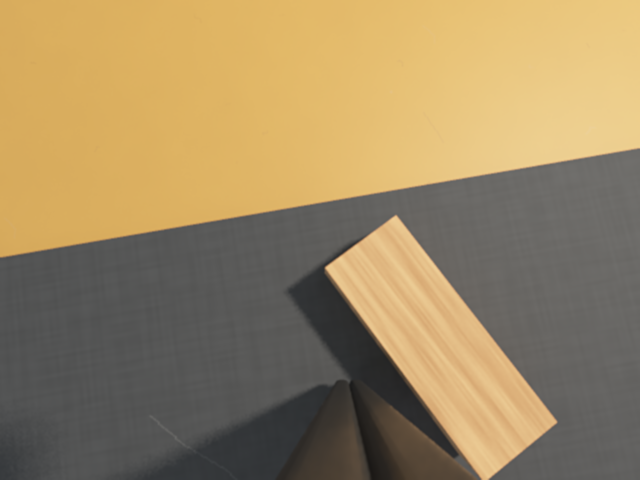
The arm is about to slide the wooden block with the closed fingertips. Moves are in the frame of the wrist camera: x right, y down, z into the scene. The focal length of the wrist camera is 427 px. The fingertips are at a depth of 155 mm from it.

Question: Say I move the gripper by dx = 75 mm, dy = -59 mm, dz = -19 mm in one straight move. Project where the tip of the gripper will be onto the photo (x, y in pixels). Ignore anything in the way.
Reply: (586, 238)

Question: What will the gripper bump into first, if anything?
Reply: The wooden block

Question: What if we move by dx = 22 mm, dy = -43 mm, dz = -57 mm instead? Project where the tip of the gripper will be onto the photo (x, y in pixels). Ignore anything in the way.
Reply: (463, 307)

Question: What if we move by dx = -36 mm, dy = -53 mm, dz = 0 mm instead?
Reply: (249, 253)

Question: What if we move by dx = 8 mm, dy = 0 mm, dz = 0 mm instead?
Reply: (371, 400)

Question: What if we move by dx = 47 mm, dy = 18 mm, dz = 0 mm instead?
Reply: (476, 449)

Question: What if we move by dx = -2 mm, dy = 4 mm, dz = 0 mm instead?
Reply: (343, 412)
